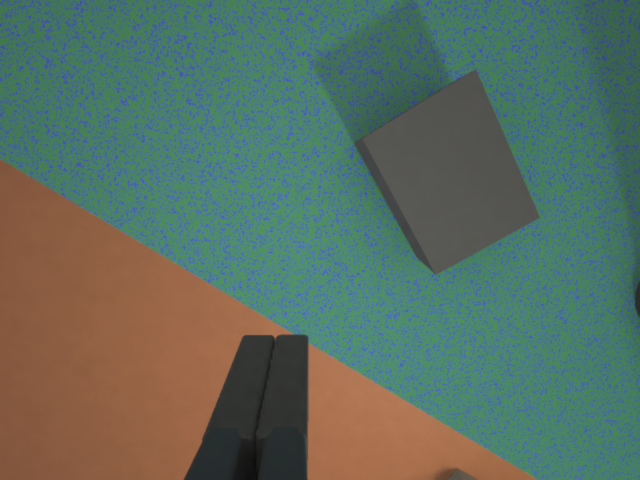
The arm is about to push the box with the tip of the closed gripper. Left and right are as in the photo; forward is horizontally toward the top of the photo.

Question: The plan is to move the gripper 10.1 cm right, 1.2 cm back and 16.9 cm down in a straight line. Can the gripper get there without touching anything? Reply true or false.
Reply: false
